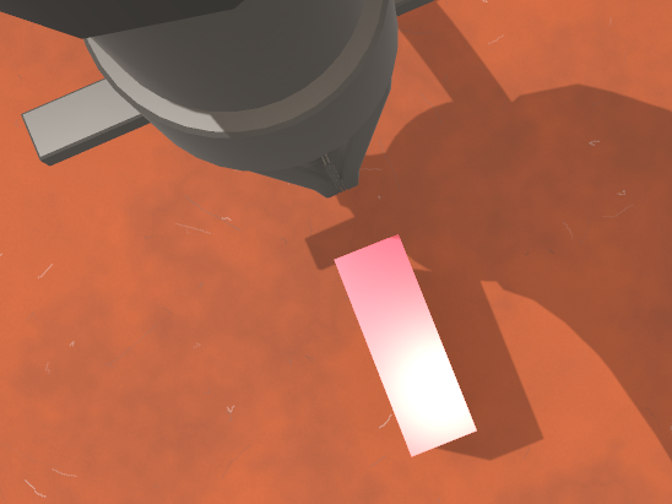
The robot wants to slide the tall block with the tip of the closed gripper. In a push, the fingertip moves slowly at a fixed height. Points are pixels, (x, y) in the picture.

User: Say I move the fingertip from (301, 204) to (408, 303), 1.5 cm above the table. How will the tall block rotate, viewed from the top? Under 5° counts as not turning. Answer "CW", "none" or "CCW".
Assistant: CW
